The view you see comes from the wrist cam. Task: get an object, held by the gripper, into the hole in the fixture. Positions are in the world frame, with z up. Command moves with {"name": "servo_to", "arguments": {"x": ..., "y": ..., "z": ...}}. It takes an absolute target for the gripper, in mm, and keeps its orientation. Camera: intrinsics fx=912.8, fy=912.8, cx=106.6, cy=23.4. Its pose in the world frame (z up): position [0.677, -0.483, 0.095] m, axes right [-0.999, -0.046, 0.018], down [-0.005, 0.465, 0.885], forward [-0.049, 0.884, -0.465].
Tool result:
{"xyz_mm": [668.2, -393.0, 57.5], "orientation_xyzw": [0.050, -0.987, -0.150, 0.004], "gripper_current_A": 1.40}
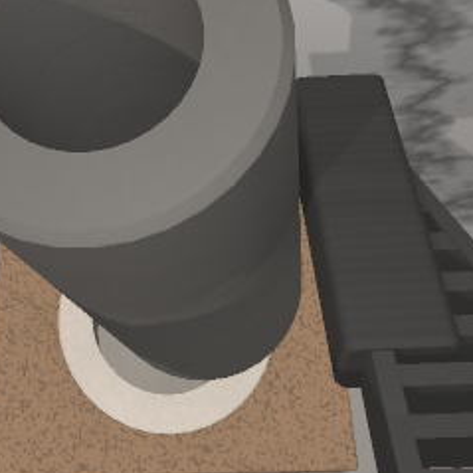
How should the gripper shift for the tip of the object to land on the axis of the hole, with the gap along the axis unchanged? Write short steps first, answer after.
Now at [668.2, -393.0, 57.5]
Move by [4.8, 0.5, -3.5]
x: 668.2 + 4.8 = 673.0
y: -393.0 + 0.5 = -392.5
z: 57.5 - 3.5 = 54.0
Answer: {"name": "servo_to", "arguments": {"x": 673.0, "y": -392.5, "z": 54.0}}

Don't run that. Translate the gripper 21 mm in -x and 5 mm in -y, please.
{"name": "servo_to", "arguments": {"x": 647.2, "y": -398.0, "z": 57.5}}
